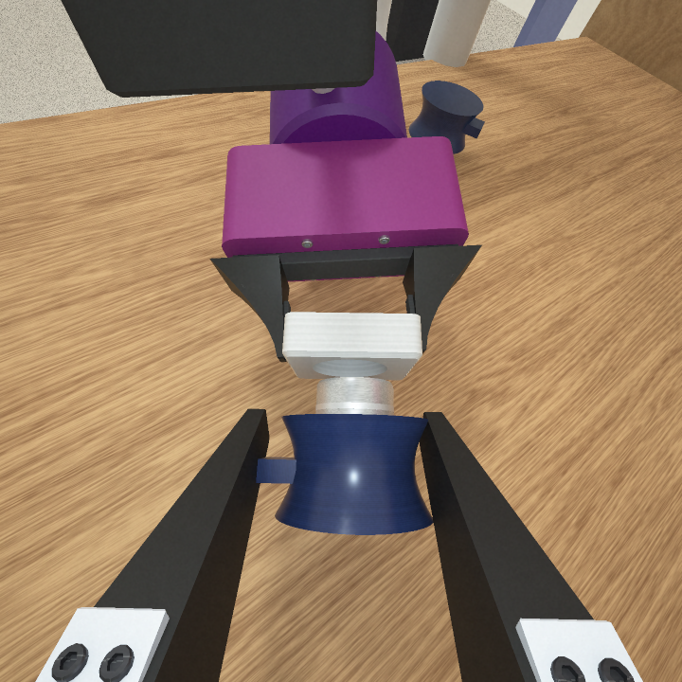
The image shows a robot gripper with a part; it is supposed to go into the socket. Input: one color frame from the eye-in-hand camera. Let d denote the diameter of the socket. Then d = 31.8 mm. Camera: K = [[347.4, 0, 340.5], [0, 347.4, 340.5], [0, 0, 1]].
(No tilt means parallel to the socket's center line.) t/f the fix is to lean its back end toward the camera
true

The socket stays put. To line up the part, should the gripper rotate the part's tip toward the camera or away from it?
Rotate the tip 2° away from the camera.

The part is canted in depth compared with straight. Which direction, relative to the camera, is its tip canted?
Toward the camera

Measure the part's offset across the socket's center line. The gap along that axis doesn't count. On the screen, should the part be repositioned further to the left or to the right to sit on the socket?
It should be repositioned further to the left.

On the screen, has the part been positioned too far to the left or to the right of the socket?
It has been positioned too far to the right.
